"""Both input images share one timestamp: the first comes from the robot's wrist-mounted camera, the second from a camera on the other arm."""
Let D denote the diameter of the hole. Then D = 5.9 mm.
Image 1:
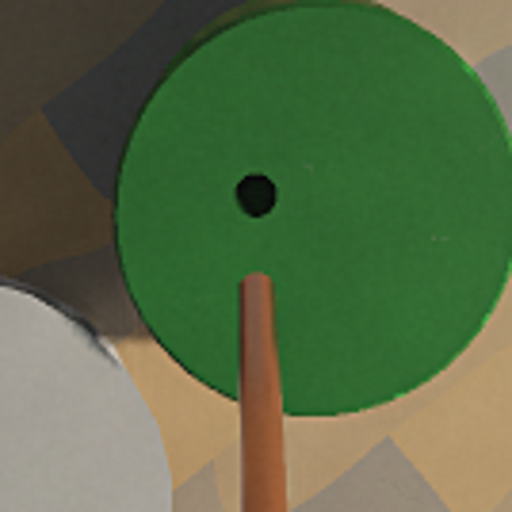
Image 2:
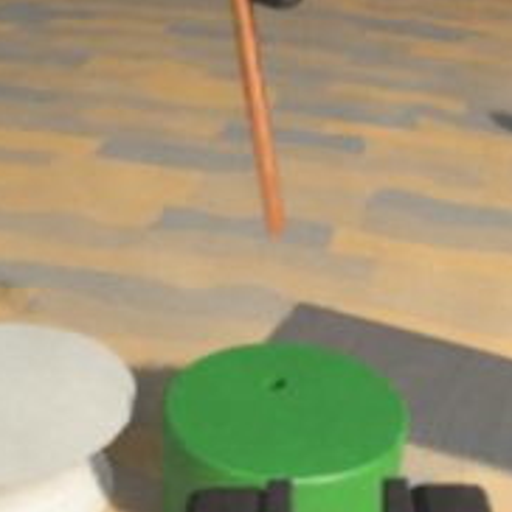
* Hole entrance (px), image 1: (255, 195)
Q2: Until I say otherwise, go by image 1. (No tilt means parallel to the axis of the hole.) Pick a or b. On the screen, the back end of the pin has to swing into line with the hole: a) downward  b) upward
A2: b
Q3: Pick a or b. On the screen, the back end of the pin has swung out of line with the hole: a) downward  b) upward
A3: a
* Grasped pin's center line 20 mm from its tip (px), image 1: (260, 392)
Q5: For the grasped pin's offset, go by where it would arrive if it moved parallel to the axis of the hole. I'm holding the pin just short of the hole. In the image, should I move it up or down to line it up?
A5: up
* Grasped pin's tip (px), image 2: (276, 230)
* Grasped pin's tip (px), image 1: (256, 290)
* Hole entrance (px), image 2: (273, 382)
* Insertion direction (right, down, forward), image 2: [-0.09, 0.79, 0.60]
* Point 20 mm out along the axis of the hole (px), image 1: (255, 224)
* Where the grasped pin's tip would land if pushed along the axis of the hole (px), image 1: (257, 217)
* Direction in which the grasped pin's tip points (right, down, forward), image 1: [-0.01, -0.66, 0.75]
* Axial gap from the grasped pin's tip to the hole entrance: 4.08 cm
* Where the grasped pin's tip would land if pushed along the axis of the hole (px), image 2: (264, 387)
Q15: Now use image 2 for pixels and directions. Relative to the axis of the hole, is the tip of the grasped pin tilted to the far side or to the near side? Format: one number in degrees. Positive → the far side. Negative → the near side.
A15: +12
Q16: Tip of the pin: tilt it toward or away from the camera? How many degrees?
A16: Toward, 12°
